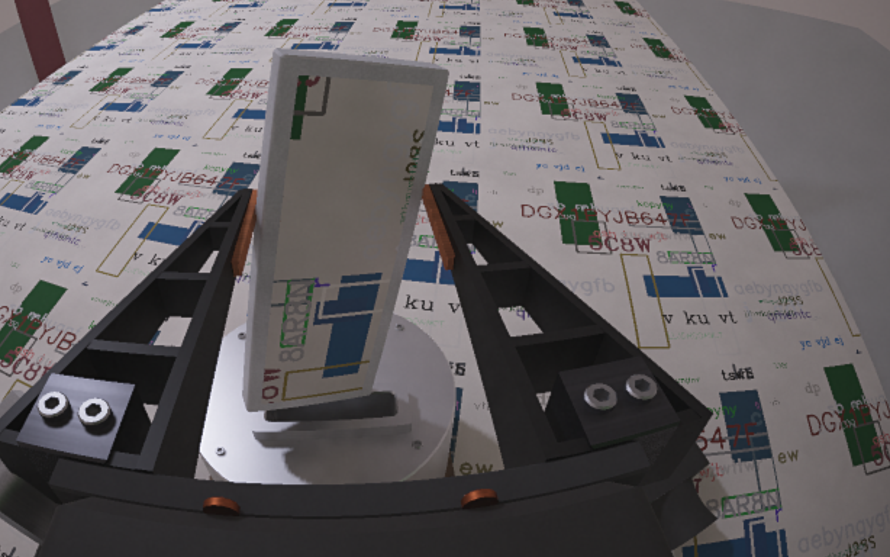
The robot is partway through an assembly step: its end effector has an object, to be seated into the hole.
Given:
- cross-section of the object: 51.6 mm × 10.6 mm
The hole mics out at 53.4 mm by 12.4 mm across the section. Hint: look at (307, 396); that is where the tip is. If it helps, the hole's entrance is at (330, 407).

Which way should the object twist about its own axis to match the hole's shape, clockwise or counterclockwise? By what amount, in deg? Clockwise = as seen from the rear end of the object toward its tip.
19° clockwise
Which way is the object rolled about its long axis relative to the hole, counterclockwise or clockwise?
Counterclockwise
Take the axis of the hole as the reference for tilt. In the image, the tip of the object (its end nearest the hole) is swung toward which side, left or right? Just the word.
left
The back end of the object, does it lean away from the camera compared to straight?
Yes
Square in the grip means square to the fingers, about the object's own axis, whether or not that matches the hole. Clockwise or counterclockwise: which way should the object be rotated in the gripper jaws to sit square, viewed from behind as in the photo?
Clockwise
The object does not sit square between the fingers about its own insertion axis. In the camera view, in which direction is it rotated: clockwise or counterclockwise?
Counterclockwise
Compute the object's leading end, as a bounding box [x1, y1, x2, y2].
[243, 379, 369, 412]
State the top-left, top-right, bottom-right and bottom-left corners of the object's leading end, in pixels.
(243, 395), (361, 379), (369, 394), (248, 412)
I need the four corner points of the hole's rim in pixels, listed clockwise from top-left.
(267, 397), (394, 391), (397, 414), (264, 420)
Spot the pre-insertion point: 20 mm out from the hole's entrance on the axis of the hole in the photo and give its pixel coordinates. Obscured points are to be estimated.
(326, 377)
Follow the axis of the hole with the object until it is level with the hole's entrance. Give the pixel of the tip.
(310, 408)
